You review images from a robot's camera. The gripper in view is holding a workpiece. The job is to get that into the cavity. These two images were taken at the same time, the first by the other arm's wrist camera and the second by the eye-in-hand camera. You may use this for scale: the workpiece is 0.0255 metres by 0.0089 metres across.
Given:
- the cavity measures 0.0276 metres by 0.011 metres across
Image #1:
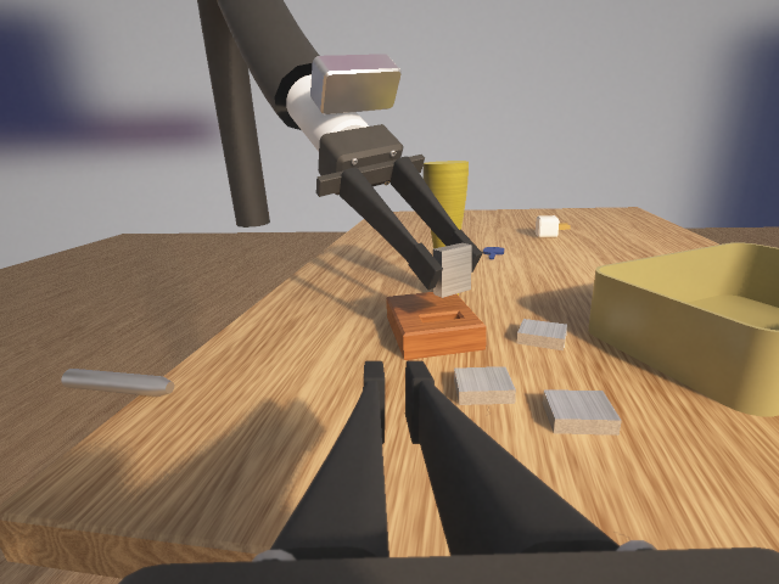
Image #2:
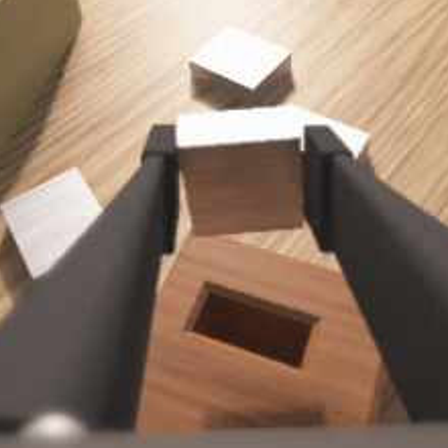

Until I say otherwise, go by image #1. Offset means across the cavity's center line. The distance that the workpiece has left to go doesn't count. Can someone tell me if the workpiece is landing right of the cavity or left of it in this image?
It's landing right of it.
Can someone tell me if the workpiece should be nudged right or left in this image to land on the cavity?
It should be nudged left.
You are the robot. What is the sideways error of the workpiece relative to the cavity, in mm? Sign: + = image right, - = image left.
+7.9 mm
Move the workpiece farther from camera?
Yes
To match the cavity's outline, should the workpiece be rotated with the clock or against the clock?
with
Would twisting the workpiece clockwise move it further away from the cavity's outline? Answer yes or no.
No
